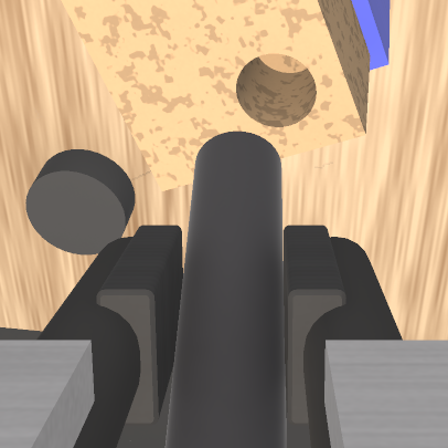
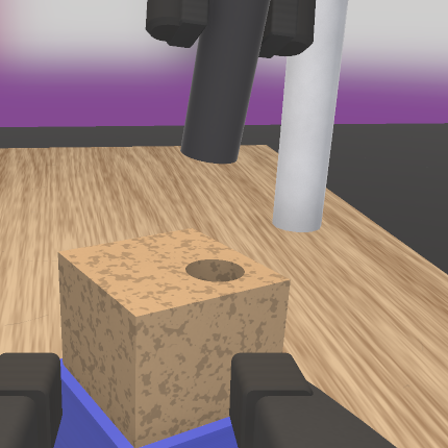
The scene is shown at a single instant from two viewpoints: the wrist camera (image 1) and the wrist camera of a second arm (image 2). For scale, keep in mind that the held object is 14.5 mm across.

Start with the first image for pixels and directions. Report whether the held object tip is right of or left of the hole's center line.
left
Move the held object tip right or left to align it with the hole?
right
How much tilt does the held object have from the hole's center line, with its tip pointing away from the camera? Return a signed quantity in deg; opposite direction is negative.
-3
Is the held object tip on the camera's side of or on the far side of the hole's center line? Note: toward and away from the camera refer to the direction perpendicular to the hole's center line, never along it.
camera's side
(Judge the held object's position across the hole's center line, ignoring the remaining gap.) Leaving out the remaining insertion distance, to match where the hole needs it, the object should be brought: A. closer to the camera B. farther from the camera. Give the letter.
B
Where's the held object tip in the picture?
[238, 167]
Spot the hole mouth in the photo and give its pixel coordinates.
[276, 91]
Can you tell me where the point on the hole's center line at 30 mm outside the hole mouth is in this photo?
[256, 172]
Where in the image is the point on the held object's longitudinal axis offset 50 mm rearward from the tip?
[227, 406]
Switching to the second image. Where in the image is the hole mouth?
[215, 270]
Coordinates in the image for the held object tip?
[208, 154]
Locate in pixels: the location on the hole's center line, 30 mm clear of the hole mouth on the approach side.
[221, 159]
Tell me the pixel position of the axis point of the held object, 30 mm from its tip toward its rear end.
[232, 28]
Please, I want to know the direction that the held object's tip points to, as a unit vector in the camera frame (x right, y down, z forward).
[-0.14, 0.88, 0.45]
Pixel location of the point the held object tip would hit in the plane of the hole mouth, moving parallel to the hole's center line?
[202, 268]
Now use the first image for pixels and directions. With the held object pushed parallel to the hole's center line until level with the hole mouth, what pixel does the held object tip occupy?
[260, 83]
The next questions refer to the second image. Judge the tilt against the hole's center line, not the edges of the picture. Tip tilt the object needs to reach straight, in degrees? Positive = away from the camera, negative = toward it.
-3°
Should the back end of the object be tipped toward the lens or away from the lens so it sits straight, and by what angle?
Away from the lens, 3°
